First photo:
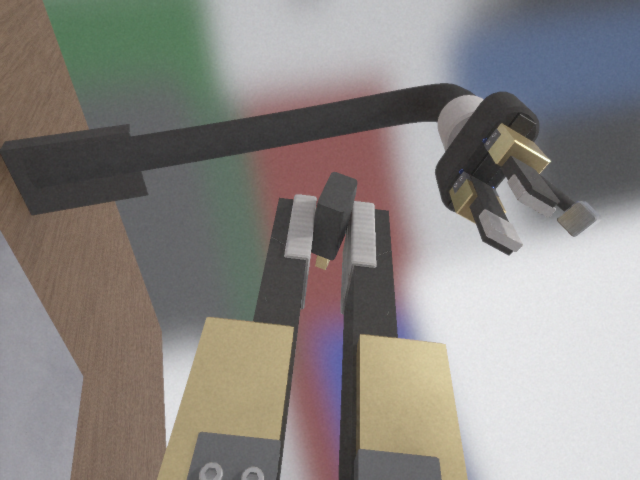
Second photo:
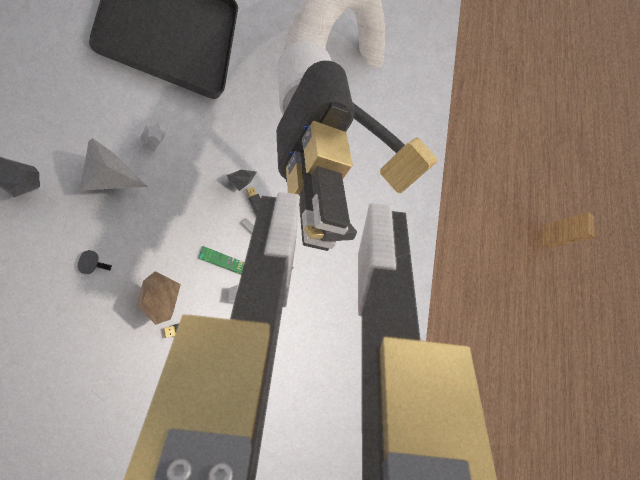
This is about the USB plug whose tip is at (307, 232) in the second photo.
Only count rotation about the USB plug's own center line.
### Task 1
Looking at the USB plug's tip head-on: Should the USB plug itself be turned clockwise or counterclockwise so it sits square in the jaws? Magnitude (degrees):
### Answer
clockwise, 16°

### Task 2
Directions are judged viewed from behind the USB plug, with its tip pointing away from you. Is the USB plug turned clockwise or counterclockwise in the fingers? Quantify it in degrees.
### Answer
clockwise, 16°

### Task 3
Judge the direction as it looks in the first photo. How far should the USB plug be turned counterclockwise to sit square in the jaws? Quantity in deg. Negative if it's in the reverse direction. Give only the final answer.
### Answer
16

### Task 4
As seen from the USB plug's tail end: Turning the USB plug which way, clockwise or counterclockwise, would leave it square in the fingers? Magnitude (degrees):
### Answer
counterclockwise, 16°

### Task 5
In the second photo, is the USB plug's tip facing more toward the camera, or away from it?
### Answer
toward
